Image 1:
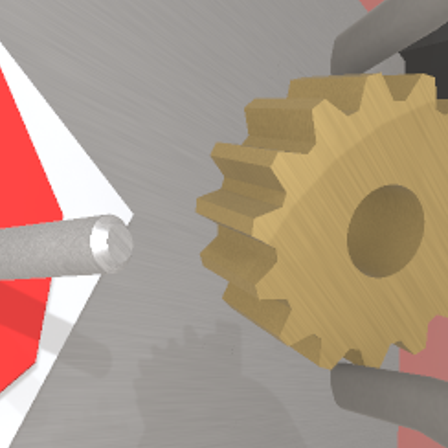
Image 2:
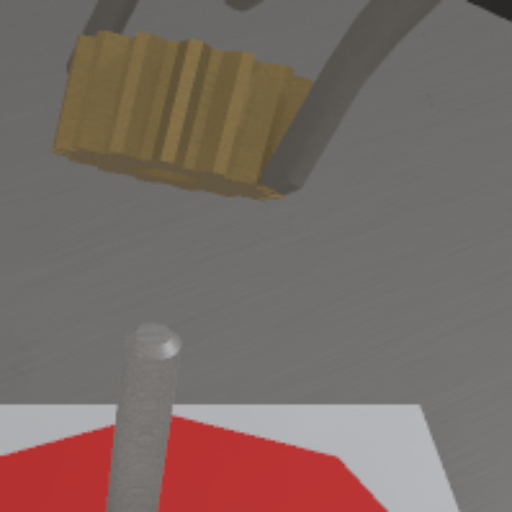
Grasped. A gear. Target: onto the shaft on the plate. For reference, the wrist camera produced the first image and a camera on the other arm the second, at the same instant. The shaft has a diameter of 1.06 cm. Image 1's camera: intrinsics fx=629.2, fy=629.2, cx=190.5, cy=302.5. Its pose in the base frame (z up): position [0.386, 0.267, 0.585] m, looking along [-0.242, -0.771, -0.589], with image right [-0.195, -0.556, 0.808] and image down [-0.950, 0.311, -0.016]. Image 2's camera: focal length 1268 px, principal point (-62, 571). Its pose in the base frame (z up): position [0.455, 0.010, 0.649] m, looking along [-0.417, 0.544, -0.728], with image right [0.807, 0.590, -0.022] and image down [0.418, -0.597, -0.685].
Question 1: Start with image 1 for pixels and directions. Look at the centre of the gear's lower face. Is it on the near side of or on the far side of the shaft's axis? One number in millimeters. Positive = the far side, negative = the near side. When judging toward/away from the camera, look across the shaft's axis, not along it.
5

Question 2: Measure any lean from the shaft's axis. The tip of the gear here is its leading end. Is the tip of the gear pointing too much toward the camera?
No

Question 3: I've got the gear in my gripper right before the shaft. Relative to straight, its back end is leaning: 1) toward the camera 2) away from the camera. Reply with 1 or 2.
1

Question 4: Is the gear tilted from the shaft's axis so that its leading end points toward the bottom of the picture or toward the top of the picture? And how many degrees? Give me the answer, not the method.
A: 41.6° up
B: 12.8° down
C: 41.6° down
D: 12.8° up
D

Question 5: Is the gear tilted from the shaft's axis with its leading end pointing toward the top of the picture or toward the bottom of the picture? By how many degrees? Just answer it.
up, 12.8°

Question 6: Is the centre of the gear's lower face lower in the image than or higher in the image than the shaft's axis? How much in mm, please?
higher, 2 mm

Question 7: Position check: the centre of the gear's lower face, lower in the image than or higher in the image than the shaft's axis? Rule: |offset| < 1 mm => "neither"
higher

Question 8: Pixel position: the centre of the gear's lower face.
(313, 210)

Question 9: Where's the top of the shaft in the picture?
(120, 243)

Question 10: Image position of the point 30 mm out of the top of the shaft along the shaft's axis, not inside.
(270, 228)

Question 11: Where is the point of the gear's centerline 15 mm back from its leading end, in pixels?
(376, 229)

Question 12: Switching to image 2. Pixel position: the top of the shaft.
(153, 334)

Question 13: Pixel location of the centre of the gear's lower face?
(166, 174)

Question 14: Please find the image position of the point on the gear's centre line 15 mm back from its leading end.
(189, 78)

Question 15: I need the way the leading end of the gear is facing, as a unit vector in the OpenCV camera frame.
[-0.21, 0.95, 0.23]

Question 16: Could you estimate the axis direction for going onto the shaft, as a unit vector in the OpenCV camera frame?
[0.02, 0.69, 0.73]

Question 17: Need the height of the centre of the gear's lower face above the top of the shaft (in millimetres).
35 mm

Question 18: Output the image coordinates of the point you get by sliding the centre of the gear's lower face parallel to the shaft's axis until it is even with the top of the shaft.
(145, 350)

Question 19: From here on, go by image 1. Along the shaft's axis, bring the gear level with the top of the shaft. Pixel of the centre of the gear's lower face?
(136, 230)
